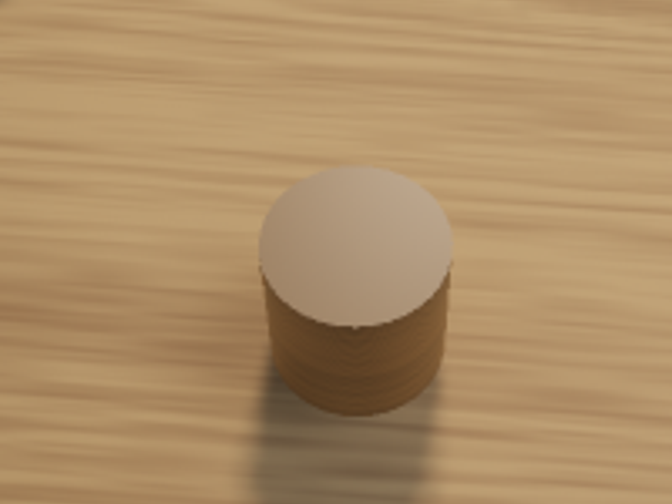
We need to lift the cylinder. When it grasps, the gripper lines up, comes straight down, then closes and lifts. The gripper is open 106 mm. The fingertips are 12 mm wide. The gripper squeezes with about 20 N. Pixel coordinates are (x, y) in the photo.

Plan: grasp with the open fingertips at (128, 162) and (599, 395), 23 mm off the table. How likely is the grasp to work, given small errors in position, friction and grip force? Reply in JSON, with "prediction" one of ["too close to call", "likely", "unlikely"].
{"prediction": "likely"}
